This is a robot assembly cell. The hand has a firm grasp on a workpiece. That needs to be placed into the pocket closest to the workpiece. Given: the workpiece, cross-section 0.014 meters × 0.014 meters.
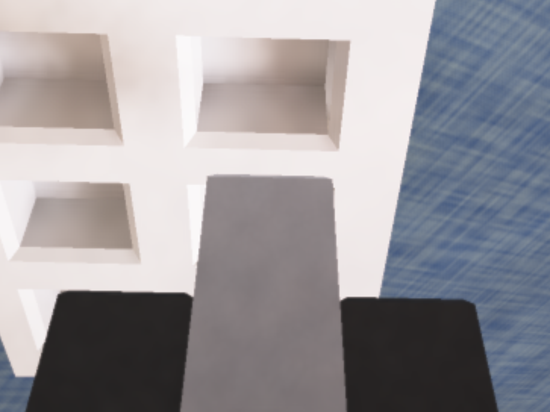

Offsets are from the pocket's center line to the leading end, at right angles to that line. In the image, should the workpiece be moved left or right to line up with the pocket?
Left
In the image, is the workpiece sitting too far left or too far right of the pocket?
Right
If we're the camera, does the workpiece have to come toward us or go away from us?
away from us
